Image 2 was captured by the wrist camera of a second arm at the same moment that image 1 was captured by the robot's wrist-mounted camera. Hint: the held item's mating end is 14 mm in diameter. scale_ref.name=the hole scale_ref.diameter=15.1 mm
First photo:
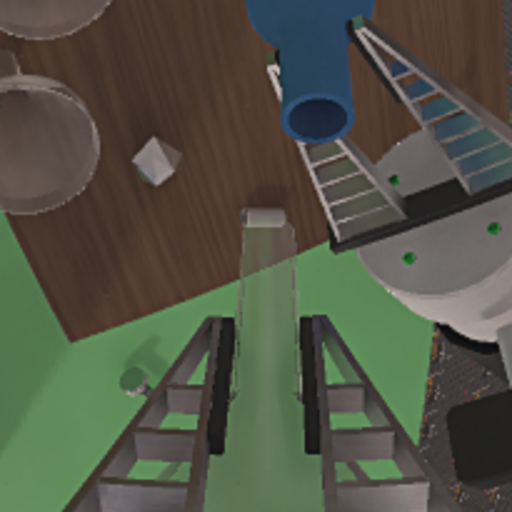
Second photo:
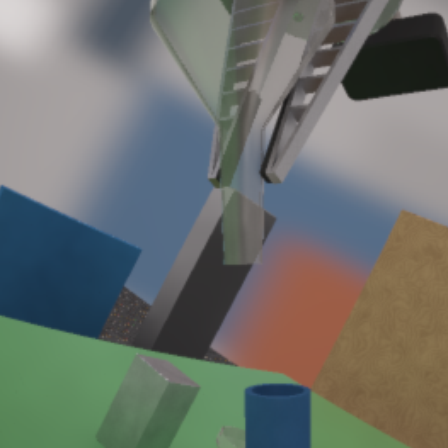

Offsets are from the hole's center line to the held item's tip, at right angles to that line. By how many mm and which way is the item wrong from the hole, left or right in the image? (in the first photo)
12.2 mm left
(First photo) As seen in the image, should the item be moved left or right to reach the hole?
Right
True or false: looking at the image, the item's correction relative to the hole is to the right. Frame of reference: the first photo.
True
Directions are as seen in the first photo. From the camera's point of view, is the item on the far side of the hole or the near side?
The near side
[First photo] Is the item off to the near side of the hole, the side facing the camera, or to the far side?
near
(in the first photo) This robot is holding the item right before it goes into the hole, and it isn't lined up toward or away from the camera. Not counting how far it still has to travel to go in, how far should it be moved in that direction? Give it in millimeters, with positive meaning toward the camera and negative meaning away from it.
-1.4 mm
